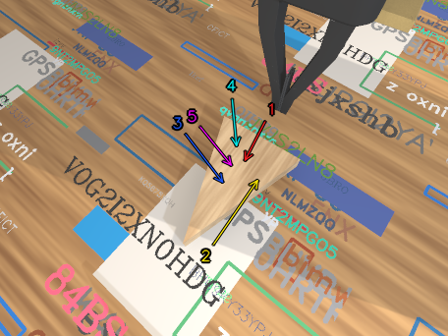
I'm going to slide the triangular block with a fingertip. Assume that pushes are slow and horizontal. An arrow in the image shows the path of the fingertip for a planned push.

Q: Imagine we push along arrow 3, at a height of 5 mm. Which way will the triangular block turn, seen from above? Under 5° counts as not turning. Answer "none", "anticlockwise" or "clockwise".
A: anticlockwise
